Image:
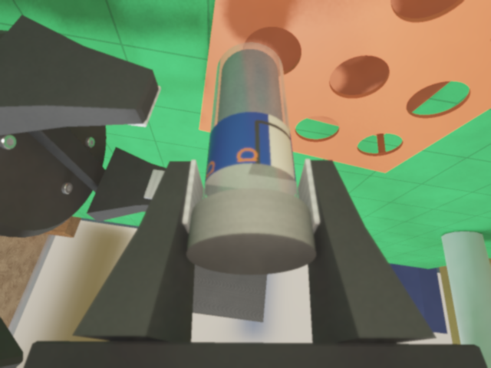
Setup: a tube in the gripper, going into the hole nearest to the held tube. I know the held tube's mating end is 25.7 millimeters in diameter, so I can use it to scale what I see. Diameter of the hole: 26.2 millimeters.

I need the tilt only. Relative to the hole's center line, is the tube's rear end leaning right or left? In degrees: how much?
right, 6°

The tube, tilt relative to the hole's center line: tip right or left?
left

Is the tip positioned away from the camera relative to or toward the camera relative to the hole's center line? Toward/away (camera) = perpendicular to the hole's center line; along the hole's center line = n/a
toward

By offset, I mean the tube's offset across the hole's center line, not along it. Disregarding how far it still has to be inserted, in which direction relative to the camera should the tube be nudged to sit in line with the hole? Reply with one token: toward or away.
away

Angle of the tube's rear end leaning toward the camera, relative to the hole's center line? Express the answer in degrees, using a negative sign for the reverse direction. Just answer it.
9

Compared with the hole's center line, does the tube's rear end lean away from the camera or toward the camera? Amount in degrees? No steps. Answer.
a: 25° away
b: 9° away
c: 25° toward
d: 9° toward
d
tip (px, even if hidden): (249, 73)
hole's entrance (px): (271, 54)
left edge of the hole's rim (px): (242, 50)
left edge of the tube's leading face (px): (220, 71)
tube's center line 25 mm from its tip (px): (250, 118)
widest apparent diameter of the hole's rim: 59 px
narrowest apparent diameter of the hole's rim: 50 px
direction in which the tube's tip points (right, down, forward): [0.01, -0.84, 0.55]
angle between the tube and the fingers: 0°
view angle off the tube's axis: 35°
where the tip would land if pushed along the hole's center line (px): (255, 35)
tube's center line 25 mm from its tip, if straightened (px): (241, 125)
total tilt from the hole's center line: 11°
